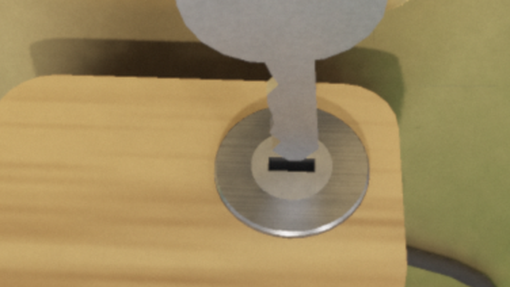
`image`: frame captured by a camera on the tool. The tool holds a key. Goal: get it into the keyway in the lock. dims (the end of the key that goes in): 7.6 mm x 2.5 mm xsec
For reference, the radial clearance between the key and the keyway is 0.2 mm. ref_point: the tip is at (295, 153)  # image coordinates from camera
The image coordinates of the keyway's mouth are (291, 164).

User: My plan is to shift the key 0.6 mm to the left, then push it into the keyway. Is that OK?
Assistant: No. Swing the key's back end 3° to the right, pivoting on its tip. Turn it 2° clockwise, as seen from its back end. Then make that move, and push it straight in.
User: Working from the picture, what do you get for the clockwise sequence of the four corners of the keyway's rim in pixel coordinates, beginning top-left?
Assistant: (268, 156), (315, 158), (315, 172), (267, 171)
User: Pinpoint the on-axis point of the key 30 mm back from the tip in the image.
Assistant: (285, 29)
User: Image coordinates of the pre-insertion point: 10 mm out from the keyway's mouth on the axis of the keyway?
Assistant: (292, 129)
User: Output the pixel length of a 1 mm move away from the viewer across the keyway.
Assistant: 5.0
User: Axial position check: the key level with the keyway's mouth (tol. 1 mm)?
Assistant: no
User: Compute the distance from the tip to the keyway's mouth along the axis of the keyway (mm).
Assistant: 3.8 mm
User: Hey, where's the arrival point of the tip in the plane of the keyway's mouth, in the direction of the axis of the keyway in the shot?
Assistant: (295, 166)
